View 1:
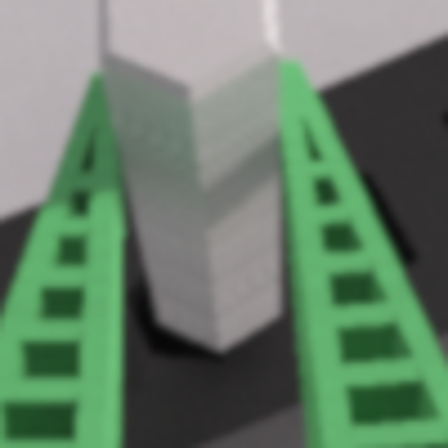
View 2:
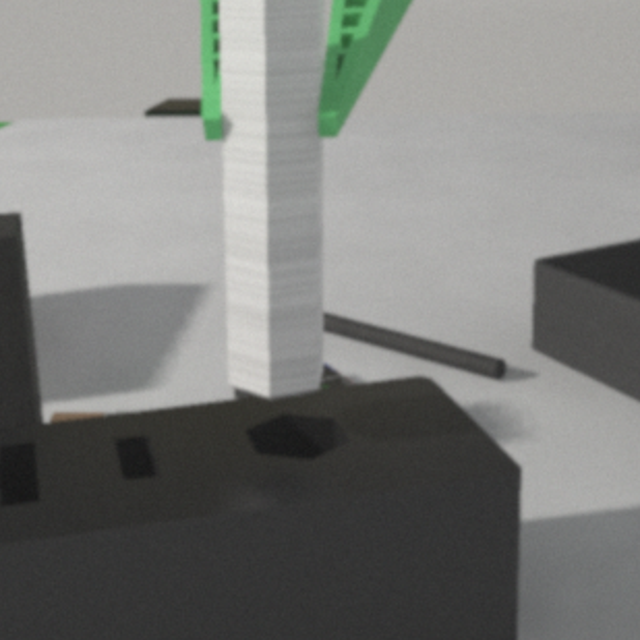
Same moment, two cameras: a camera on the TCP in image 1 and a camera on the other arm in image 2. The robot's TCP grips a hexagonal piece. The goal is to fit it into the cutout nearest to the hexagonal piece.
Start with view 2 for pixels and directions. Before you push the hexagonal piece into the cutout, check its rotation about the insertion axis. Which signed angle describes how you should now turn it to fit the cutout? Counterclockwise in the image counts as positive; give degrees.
+21.7°

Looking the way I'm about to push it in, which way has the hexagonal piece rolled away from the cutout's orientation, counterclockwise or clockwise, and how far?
Clockwise, 21.7°.

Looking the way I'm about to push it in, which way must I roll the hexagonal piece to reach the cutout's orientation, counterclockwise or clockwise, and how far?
Counterclockwise, 21.7°.

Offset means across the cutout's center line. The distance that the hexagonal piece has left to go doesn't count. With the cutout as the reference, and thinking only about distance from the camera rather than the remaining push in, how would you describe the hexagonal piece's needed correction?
Closer to the camera

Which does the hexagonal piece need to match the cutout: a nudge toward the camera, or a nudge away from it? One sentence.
It needs a nudge toward the camera.

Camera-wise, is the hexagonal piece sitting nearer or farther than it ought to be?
farther

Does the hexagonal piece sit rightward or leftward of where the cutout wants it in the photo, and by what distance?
Leftward, 3.8 mm

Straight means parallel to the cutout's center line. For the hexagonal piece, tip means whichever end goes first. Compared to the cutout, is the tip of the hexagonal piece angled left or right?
Left.
